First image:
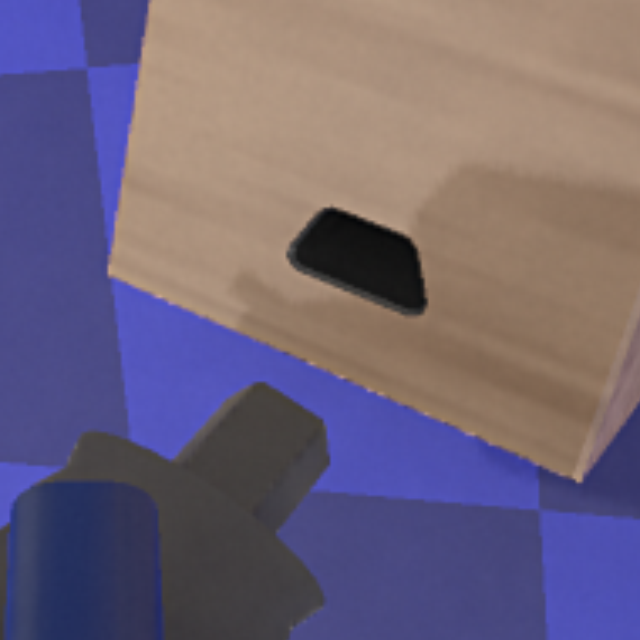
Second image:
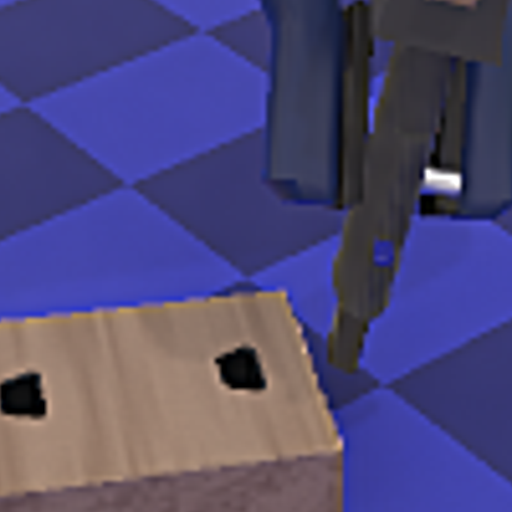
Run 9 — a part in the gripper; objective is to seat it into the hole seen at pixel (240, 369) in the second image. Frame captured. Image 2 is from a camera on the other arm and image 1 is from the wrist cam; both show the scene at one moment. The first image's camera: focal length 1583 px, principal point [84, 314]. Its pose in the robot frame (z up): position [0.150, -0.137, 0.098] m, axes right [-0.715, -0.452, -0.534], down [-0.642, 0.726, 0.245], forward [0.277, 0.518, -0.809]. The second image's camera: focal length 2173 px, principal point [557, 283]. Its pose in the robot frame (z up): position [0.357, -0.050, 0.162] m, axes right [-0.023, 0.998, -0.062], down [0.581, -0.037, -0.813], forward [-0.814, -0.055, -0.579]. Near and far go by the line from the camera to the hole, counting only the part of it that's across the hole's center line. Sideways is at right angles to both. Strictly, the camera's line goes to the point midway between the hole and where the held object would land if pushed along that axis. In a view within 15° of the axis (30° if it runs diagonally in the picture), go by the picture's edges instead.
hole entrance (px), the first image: [360, 257]
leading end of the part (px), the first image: [285, 416]
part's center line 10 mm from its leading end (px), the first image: [198, 519]
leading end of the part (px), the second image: [340, 355]
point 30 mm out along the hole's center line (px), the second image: [236, 136]
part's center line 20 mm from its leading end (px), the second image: [383, 203]
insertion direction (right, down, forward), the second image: [-0.07, 0.84, 0.55]
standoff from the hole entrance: 1.5 mm
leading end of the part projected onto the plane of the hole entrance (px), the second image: [340, 366]
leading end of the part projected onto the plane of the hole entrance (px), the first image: [297, 405]

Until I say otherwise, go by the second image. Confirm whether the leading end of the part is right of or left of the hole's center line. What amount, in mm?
11.2 mm right

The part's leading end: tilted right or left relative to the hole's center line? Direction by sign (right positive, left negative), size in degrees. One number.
-12.5

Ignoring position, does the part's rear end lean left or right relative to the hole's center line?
right

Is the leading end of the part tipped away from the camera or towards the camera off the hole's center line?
towards

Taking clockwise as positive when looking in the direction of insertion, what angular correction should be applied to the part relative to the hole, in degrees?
-12.7°

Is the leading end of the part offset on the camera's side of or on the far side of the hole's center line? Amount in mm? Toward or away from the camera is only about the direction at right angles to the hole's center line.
0.6 mm to the far side
